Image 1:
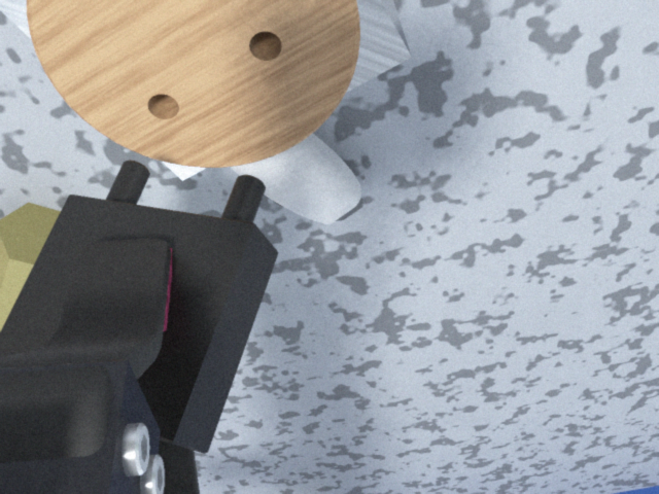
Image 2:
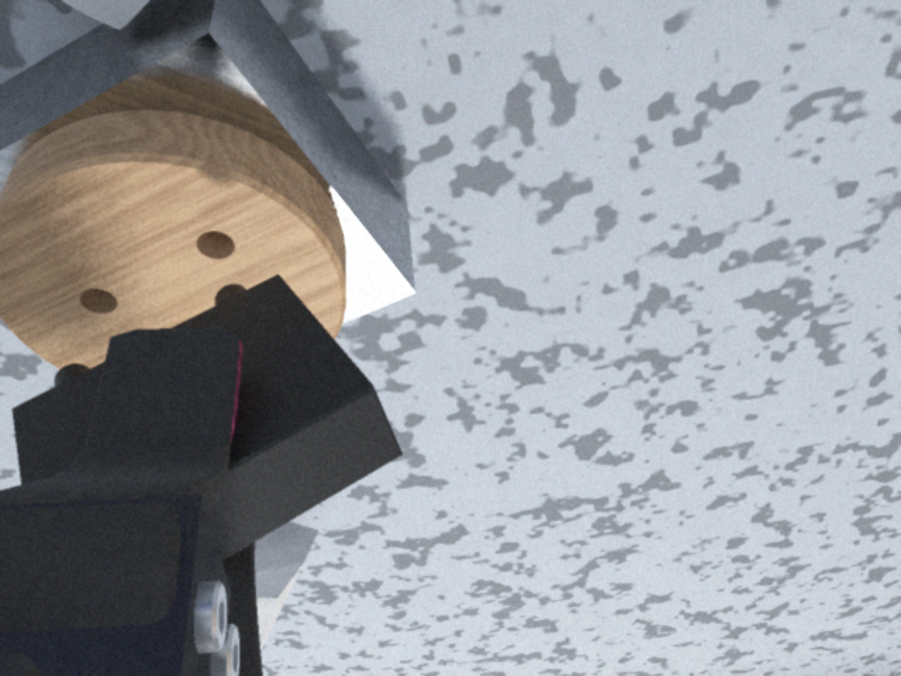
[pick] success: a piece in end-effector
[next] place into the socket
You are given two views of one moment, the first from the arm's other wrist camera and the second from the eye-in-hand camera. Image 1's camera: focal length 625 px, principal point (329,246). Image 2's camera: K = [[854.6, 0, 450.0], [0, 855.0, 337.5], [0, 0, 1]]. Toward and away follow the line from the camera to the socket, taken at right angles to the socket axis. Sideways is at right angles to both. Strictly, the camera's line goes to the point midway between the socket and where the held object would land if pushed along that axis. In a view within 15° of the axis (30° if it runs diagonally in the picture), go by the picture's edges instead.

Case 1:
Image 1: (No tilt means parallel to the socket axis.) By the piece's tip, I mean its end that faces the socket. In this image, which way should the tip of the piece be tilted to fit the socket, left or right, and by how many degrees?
Left, 17 degrees
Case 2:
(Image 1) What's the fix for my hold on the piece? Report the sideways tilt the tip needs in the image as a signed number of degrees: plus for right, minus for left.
-17°
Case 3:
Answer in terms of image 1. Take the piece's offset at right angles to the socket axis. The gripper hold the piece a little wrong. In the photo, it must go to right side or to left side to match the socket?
Right side
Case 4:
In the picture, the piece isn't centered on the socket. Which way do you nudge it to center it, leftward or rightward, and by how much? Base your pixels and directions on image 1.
Rightward, 3 mm
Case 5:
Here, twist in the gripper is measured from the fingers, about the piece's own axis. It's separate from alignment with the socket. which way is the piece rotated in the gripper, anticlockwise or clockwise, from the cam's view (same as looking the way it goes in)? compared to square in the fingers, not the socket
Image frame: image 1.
anticlockwise
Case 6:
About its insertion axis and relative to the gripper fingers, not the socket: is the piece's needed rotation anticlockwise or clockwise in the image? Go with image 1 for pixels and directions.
clockwise
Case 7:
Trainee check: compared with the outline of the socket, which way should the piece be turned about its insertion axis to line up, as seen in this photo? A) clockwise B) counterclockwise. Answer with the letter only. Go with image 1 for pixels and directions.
B
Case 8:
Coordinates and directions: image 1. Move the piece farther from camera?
No
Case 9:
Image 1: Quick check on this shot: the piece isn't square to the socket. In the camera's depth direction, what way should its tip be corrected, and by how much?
Away from the camera, 25°
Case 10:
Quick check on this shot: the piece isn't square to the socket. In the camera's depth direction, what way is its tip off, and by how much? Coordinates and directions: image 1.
Toward the camera, 25°
